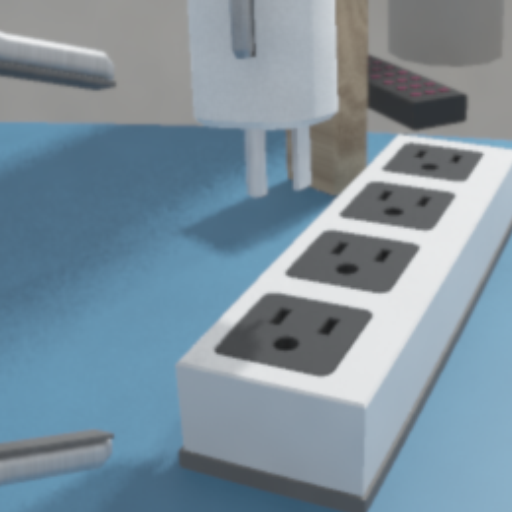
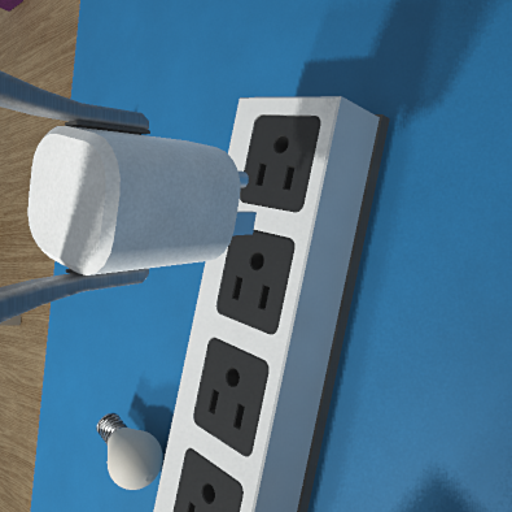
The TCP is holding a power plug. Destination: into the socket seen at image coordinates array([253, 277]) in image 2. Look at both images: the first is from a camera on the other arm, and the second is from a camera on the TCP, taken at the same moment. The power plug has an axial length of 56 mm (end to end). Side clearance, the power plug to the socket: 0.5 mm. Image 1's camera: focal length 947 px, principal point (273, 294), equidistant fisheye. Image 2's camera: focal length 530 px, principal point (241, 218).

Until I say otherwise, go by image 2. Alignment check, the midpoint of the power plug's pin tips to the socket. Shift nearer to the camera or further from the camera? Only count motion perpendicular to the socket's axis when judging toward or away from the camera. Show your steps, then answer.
Image 2: tip at (239, 199), socket at (253, 277)
Image 1: tip at (269, 190), socket at (354, 259)
Let g be the gap along the axis, d the offset away from image 2's camera, and s the offset downward in image 2
s ≈ -23.3 mm
In image 2 it looks 5.7 mm out along the axis: 0.67 g + 0.74 d + 0.07 s = 5.7
In image 1 it looks 16.6 mm out along the axis: 0.89 g - 0.12 d + 0.43 s = 16.6
Solving: g = 27.8 mm, d = -15.3 mm
Final answer: Further
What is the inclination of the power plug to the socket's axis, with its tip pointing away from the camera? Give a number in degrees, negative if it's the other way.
4
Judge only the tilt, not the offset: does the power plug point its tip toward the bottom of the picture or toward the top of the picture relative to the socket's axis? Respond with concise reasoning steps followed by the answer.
Tip at (239, 199)
50 mm back along its center line: (88, 198)
If it were straight, that would be at (83, 162)
The difference has a component of 35.6 px toward the bottom of the picture
At about 4.61 px/mm, that's 35.6 / 4.61 = 7.7 mm
Its tail end leans asin(7.7 / 50) = 9° that way, so its tip points toward the top of the picture
Final answer: Up
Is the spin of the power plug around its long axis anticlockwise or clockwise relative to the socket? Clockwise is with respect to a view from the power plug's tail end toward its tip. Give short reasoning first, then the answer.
Across its tip, its midline runs from (235, 227) to (244, 171)
Matched to the socket, that would run from (236, 228) to (242, 171)
So it's rolled about 5° clockwise
Final answer: Clockwise
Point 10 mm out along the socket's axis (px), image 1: (354, 226)
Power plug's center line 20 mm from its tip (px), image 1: (266, 108)
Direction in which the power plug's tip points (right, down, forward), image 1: [0.04, 0.94, 0.33]
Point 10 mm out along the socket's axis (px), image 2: (233, 276)
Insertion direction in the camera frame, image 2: [0.68, 0.14, 0.72]
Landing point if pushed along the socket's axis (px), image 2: (298, 213)
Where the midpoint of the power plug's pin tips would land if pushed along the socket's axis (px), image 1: (272, 290)
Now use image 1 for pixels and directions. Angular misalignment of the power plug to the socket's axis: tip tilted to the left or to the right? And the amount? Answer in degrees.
1 degree right
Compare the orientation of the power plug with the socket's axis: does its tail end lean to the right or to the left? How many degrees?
1 degree left
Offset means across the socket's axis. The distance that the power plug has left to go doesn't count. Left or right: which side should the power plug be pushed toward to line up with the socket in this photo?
right
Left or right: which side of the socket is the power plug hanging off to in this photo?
left
